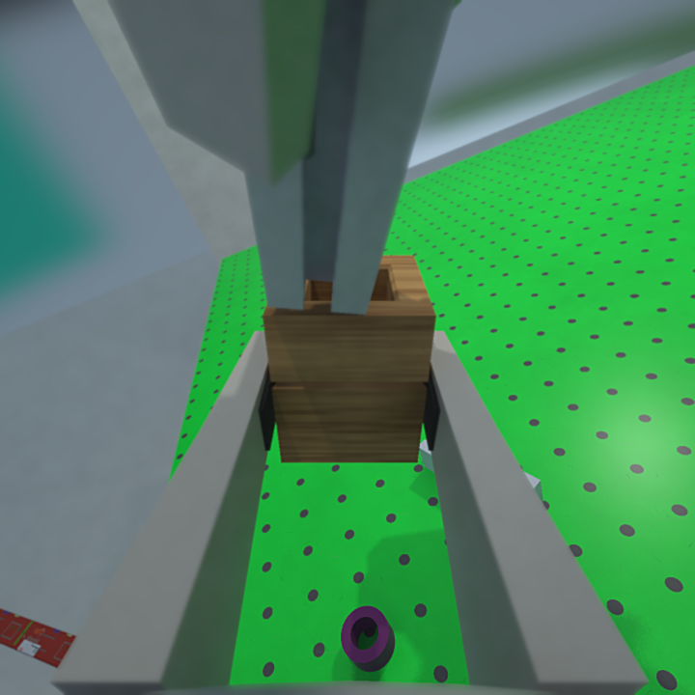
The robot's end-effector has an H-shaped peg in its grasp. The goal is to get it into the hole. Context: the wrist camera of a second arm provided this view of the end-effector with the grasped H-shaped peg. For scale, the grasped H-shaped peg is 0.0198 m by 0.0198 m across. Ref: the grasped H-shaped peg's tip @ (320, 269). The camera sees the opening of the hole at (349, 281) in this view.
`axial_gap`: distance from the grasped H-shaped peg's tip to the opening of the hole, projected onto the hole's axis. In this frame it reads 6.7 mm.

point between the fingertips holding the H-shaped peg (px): (334, 65)
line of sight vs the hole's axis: 66.8°
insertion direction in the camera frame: [0.00, 0.84, 0.54]
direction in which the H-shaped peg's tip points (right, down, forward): [-0.10, 0.39, 0.92]
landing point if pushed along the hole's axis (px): (321, 298)

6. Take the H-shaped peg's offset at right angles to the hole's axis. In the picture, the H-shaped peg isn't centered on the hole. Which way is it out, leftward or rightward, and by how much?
Leftward, 6.4 mm

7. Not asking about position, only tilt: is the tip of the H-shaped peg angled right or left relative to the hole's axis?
left

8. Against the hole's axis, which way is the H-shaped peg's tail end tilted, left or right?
right

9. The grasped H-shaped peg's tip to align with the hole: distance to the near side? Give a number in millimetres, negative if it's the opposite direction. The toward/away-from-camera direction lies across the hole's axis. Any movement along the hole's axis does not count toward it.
-9.2

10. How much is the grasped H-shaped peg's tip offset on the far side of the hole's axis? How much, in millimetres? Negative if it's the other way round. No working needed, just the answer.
-9.2

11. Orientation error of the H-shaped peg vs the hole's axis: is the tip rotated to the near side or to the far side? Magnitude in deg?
34.6° to the far side

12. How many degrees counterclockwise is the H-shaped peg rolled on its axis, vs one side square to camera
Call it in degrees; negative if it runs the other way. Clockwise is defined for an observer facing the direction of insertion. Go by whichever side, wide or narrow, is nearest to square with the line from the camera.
-1.0
